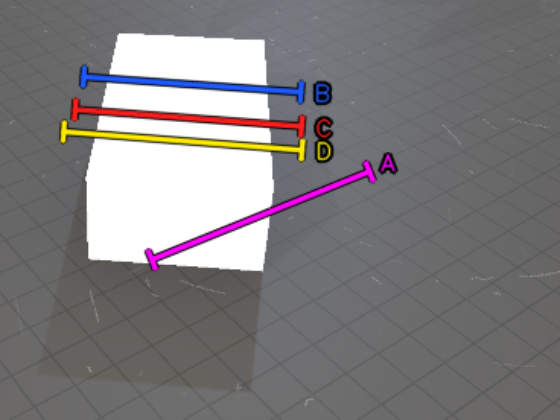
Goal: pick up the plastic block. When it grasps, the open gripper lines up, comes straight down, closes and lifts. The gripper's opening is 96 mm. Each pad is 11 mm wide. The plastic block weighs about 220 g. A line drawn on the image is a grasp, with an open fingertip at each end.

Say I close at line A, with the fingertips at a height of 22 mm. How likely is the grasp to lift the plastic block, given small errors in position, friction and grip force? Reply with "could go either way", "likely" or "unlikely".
unlikely
